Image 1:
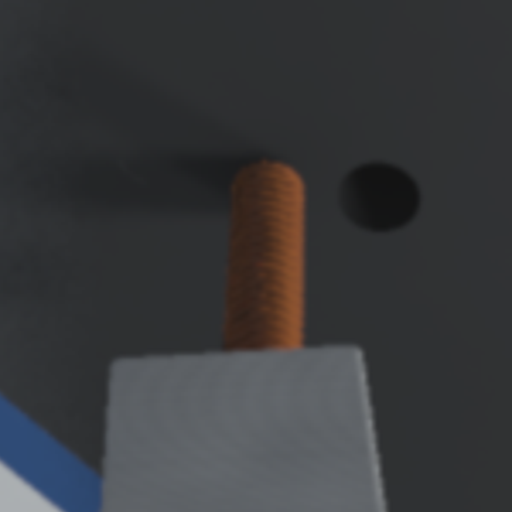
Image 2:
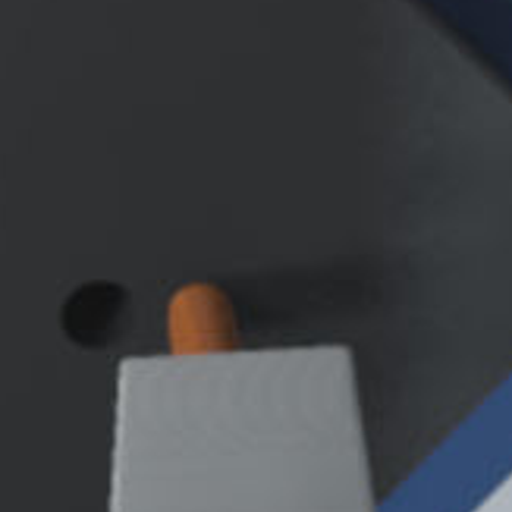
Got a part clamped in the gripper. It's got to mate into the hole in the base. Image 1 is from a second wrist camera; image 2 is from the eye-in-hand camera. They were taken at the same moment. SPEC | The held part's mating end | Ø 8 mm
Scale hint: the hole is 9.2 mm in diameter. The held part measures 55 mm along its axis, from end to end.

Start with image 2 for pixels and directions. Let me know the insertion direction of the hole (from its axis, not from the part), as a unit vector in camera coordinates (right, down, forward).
[-0.22, -0.28, 0.93]
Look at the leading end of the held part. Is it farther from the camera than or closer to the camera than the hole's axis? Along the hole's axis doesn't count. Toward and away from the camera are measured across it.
farther
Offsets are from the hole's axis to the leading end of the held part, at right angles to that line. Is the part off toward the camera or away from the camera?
away from the camera
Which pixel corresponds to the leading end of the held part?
(200, 311)
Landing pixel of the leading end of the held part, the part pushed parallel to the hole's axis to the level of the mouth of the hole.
(199, 309)
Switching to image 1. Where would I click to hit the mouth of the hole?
(379, 197)
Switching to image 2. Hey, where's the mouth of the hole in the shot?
(99, 315)
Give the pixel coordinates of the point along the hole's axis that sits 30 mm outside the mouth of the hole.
(126, 457)
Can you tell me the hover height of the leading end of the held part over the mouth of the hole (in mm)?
0.6
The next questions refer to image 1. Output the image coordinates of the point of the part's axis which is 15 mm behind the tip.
(264, 280)
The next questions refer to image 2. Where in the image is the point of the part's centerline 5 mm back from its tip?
(203, 329)
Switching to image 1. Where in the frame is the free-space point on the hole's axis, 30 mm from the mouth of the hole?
(362, 377)
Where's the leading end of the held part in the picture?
(267, 188)
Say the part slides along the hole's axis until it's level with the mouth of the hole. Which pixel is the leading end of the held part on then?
(268, 185)
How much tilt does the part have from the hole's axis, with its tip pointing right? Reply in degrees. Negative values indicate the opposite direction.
-5
